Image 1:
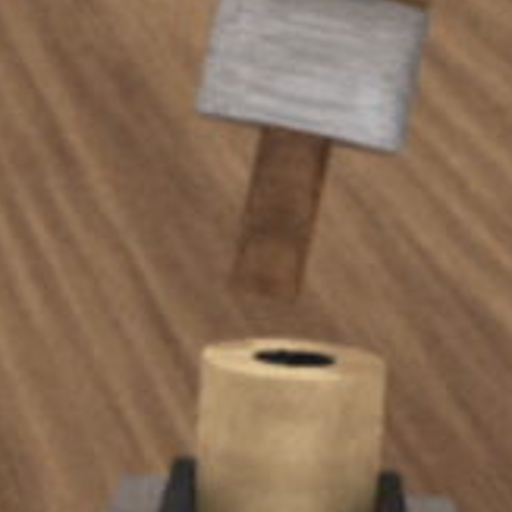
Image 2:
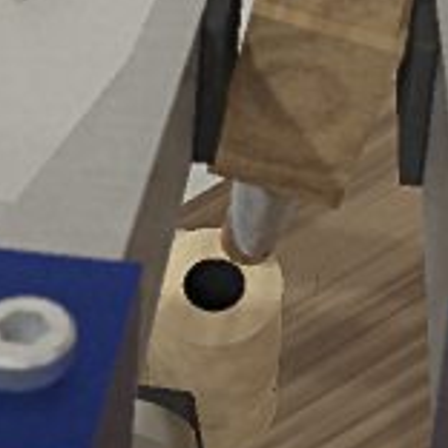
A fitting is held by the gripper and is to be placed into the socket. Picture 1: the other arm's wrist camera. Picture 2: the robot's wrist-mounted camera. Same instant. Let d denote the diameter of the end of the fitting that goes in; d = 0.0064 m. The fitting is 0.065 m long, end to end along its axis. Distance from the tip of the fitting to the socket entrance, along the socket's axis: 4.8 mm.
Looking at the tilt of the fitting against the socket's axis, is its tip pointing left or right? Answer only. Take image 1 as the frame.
left
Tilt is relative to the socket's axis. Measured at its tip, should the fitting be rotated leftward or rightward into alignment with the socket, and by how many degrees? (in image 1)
Rightward, 8.1°
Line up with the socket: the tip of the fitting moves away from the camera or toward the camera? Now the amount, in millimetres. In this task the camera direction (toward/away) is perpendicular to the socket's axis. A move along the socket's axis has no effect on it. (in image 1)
toward, 3.1 mm
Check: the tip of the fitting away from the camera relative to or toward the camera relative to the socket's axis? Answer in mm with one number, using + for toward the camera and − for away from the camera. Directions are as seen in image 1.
-3.1
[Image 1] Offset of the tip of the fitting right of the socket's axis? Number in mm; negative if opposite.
-3.1
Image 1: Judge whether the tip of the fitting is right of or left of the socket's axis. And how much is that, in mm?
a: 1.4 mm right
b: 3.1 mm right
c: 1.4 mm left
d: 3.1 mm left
d
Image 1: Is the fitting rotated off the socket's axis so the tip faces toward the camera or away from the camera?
toward
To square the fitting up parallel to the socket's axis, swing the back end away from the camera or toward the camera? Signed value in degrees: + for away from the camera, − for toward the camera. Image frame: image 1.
-10.3
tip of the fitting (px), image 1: (263,295)
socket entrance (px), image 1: (294,358)
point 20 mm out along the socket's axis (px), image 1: (310,124)
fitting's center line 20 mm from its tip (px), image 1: (310,71)
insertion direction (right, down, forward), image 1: [-0.06, 0.98, 0.17]
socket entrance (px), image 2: (214,284)
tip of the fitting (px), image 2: (247,240)
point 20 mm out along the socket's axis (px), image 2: (215,169)
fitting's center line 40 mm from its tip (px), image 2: (315,41)
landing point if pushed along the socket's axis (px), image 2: (246,266)
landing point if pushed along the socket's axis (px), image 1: (259,348)
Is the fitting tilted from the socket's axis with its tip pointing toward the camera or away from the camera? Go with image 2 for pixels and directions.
away
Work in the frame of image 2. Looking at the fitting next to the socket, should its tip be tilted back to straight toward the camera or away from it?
Its tip should be tilted back toward the camera.
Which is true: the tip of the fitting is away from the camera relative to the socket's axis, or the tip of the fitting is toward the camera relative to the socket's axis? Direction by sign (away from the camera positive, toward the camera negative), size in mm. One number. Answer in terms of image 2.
+2.4
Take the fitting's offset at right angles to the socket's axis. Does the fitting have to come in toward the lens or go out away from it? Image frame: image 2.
in
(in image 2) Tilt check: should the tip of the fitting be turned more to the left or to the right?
right
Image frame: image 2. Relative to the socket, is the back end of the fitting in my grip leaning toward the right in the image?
Yes
